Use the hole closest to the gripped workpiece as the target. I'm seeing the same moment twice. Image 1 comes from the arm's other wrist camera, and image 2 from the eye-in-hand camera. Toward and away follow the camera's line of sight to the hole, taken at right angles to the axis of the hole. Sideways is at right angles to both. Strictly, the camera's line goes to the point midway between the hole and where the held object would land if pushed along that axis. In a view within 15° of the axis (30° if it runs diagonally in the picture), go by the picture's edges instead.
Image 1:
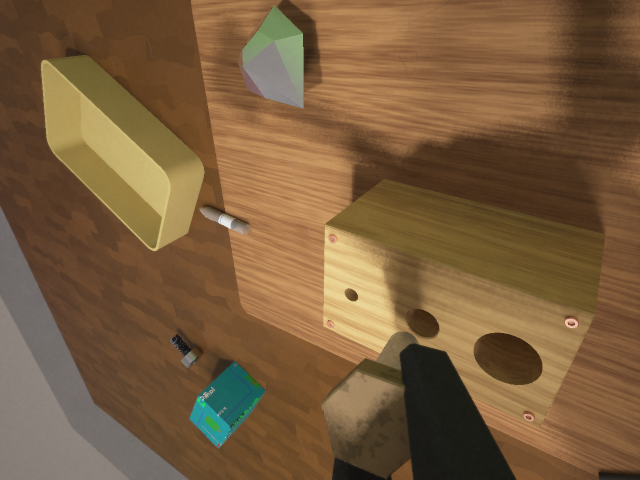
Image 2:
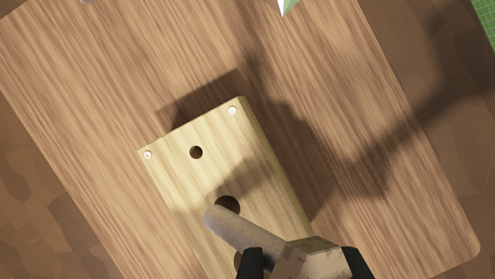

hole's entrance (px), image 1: (421, 324)
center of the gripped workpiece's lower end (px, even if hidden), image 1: (403, 346)
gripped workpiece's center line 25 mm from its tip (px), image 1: (397, 361)
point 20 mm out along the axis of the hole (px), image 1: (403, 352)
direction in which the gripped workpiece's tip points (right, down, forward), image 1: [0.29, 0.02, 0.96]
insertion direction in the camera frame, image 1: [0.55, -0.44, 0.71]
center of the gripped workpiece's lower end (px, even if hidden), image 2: (213, 216)
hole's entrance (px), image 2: (226, 208)
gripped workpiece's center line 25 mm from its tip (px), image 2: (235, 230)
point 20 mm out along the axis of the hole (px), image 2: (221, 222)
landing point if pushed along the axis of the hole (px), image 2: (217, 208)
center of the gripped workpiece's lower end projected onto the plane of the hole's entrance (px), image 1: (414, 329)

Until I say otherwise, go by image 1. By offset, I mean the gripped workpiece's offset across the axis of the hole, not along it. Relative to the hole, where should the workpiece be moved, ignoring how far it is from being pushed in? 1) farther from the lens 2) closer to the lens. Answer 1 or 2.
2

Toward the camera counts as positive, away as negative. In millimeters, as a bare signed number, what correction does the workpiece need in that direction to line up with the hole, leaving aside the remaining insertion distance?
5

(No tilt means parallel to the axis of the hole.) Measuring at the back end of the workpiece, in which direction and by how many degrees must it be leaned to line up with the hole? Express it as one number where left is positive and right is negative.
+3°

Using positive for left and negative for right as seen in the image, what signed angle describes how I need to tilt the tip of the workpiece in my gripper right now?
-3°

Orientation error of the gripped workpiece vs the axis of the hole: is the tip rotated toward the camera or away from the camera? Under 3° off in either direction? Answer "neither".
away

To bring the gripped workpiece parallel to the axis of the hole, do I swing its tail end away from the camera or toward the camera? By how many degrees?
away, 34°

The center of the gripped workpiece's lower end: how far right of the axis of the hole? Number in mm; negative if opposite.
-1

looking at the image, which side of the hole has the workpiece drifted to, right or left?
left
